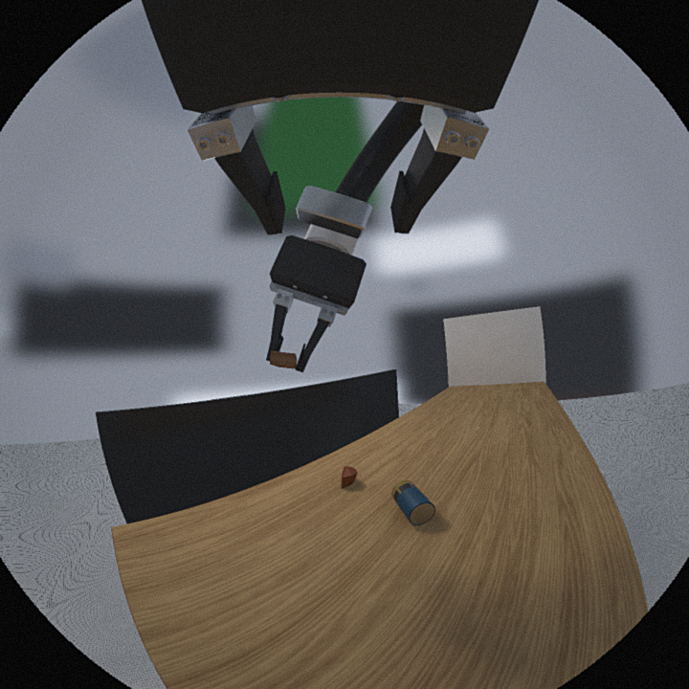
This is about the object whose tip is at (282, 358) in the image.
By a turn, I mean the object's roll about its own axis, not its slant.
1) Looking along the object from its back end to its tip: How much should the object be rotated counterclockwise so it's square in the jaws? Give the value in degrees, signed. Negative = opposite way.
12.3

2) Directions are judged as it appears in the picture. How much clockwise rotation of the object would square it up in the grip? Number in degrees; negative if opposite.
12.3

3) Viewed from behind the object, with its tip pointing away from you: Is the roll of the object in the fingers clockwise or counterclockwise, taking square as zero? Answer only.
Clockwise

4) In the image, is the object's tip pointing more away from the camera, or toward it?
Toward

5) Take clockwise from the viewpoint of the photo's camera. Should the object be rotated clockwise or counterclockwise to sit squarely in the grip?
Clockwise
